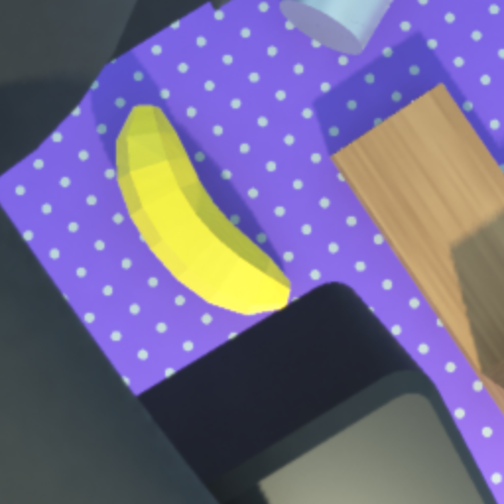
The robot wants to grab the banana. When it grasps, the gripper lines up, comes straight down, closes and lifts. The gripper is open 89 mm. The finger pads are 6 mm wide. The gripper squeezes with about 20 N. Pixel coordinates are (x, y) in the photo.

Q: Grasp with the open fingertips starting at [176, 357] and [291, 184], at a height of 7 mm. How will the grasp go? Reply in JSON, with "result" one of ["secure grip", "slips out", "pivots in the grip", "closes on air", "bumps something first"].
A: {"result": "secure grip"}
